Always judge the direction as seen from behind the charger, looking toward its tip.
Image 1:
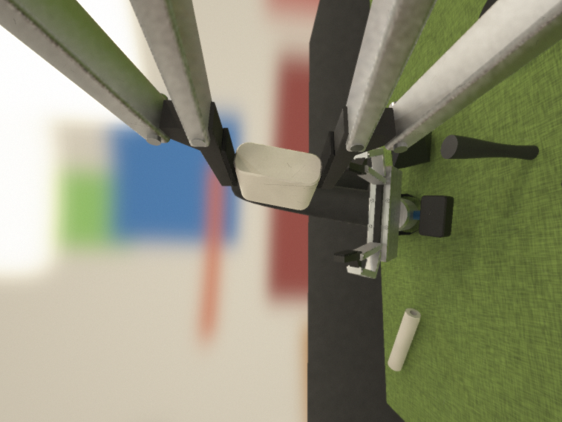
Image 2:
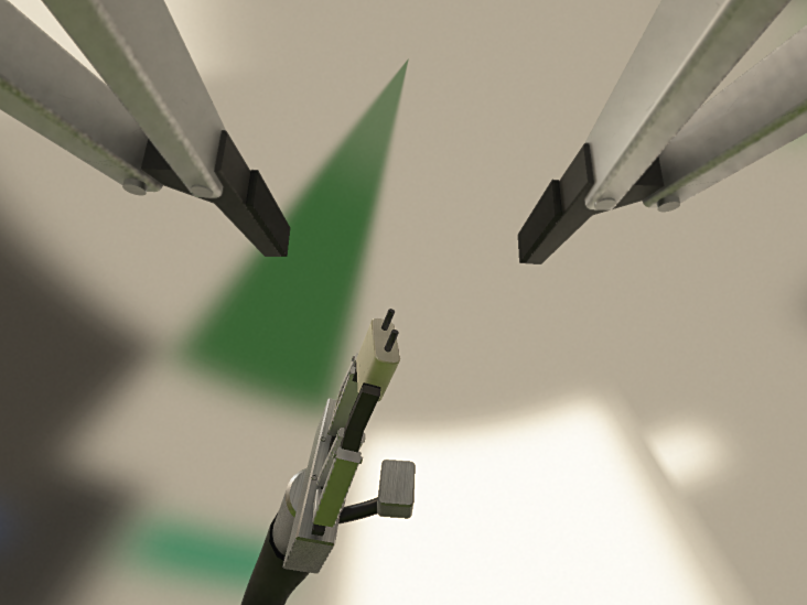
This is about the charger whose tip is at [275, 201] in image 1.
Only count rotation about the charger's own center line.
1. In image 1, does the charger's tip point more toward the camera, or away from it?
Away
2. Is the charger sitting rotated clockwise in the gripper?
Yes
